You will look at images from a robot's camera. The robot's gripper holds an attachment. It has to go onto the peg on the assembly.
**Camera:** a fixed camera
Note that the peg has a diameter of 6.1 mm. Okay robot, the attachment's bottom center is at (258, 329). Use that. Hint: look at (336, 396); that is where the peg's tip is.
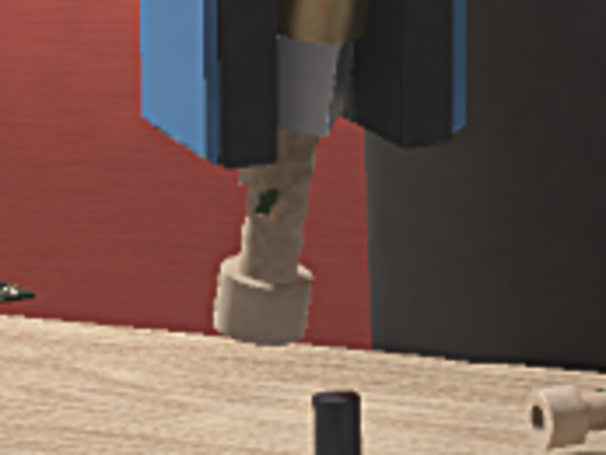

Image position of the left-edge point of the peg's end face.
(312, 396)
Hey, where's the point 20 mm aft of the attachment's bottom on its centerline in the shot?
(279, 192)
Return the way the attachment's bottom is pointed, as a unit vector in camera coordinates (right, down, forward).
[-0.13, 0.93, 0.35]
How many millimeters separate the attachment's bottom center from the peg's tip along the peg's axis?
2 mm
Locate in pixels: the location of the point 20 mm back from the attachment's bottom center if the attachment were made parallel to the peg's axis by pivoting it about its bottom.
(252, 186)
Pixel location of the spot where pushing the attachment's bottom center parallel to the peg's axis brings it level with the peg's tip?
(259, 346)
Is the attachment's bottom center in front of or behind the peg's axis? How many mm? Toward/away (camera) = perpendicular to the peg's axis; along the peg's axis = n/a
27 mm behind
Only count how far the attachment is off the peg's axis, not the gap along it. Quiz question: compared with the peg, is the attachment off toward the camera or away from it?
Away from it
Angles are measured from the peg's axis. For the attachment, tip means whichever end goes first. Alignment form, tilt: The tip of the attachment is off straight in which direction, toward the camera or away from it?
The tip is off straight by 7° away from the camera.
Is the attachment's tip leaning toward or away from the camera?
It's leaning away from the camera.
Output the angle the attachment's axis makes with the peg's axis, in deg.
13
